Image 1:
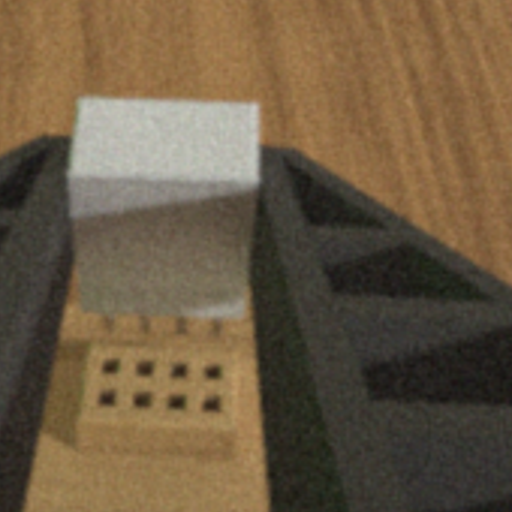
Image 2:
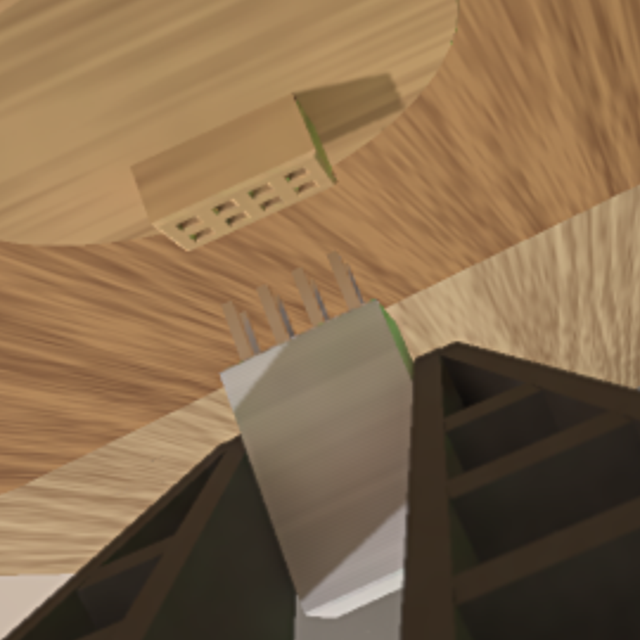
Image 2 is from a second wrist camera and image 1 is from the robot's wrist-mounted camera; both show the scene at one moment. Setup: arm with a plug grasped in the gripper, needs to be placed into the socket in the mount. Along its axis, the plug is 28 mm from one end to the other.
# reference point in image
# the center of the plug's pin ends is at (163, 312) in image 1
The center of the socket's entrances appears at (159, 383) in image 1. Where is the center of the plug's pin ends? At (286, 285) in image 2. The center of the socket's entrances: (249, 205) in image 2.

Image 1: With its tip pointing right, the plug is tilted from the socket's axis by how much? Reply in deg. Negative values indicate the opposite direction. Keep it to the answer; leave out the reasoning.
+1

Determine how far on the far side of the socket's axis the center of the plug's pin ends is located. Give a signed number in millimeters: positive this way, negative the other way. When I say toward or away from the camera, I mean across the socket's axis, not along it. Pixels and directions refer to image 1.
+4

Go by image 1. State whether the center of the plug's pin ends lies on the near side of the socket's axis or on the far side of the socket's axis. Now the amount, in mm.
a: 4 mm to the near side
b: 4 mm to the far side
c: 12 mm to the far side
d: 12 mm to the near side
b

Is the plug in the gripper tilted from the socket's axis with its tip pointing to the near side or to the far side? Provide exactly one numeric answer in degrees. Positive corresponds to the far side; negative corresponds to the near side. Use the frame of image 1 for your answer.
+4

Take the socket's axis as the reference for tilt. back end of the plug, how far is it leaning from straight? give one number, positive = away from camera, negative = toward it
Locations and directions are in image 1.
-4°

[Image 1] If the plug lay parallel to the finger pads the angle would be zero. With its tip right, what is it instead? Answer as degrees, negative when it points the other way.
+2
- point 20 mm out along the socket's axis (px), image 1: (164, 263)
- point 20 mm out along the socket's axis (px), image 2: (327, 409)
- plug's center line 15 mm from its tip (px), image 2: (345, 434)
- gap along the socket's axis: 7 mm
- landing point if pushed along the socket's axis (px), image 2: (260, 217)
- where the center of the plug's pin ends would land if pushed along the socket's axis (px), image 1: (162, 352)
